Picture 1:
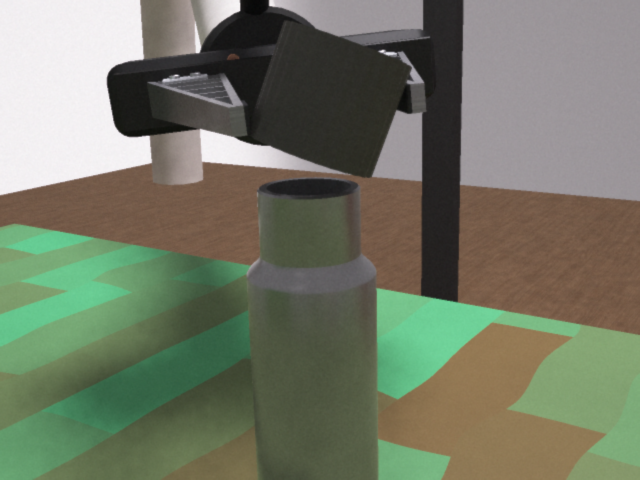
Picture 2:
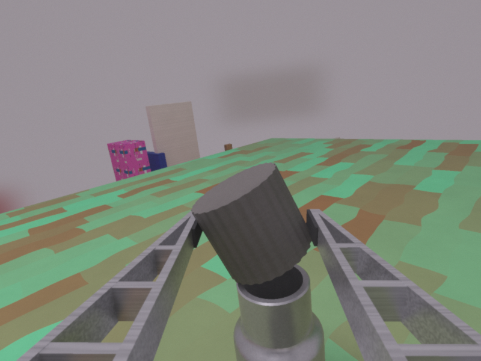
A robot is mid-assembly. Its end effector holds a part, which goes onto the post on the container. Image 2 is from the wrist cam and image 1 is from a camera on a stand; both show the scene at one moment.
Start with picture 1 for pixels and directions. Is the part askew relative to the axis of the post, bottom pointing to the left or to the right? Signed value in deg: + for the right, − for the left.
-21
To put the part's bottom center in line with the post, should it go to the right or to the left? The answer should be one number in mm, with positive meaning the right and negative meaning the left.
-1
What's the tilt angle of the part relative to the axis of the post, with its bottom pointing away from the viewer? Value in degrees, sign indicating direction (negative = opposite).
-3
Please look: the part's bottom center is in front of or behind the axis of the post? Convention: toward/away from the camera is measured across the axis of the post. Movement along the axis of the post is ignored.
In front
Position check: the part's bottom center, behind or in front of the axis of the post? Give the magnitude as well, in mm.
4 mm in front
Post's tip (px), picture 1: (308, 186)
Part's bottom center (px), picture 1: (309, 154)
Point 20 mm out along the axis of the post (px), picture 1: (306, 112)
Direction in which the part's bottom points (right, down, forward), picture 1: [-0.34, 0.92, 0.18]
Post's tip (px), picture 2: (272, 278)
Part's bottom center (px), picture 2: (269, 252)
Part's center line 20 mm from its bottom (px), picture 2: (245, 209)
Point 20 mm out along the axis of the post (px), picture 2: (267, 231)
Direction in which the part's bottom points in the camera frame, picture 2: [0.47, 0.85, 0.23]
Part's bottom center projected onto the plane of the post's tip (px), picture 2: (271, 272)
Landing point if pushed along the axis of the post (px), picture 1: (310, 189)
